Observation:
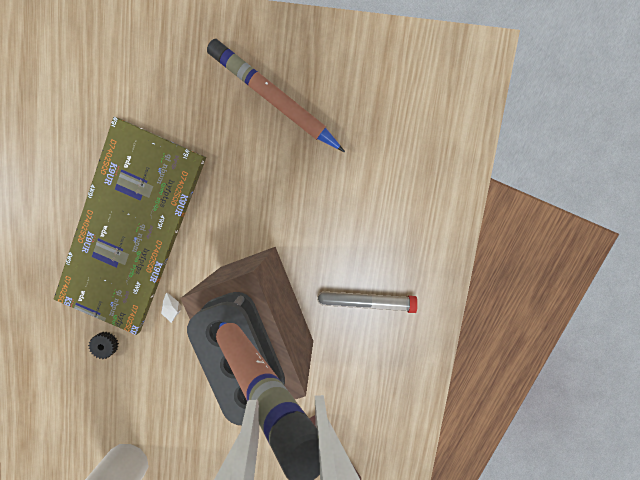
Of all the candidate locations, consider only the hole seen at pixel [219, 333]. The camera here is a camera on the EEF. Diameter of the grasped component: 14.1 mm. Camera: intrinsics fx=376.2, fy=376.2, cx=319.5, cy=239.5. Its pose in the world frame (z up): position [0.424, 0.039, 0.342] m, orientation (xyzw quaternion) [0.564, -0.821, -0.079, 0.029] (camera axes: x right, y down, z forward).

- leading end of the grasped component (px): (221,322)
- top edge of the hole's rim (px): (219,322)
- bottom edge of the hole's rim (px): (220,344)
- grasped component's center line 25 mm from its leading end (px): (228,334)
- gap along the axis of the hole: 1.7 mm
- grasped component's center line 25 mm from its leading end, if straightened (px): (207,340)
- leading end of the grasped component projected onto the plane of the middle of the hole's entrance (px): (222,321)
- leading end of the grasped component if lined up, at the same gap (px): (218,334)
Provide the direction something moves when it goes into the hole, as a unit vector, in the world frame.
[0.00, 0.00, -1.00]
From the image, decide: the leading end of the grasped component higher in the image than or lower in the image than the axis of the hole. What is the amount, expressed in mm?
7.8 mm higher
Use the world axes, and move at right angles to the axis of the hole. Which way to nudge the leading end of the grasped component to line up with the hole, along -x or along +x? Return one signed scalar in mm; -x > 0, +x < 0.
6.6
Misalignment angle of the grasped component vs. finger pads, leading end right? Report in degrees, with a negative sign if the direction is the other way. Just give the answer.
-20
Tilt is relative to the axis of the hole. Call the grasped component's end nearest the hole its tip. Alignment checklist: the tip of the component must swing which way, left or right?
right
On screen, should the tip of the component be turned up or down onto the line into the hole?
up
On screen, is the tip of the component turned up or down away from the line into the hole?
down
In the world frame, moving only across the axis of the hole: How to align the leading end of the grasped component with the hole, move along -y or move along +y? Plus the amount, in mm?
4.7 mm +y
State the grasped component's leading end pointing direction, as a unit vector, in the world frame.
[0.08, 0.44, -0.89]
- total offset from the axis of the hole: 8.1 mm
